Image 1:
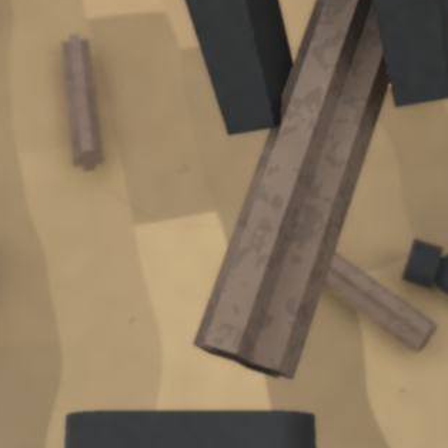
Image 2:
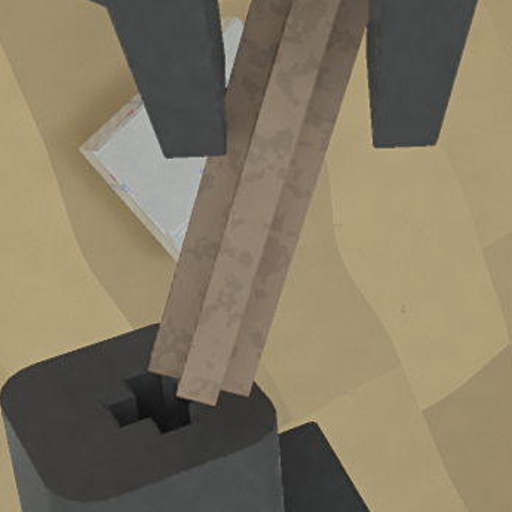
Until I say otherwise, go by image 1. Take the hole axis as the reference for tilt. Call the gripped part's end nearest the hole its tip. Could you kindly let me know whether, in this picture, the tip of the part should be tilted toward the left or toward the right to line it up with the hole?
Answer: The tip should be tilted toward the right.

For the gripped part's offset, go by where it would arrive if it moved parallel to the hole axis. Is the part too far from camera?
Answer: No

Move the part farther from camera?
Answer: Yes

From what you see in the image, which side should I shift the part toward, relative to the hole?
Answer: The left

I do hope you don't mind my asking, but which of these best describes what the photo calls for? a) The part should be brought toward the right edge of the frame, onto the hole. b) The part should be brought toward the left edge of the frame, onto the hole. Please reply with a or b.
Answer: b

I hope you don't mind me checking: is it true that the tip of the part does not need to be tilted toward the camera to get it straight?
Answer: No

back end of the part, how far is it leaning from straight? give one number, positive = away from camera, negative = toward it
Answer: -3°
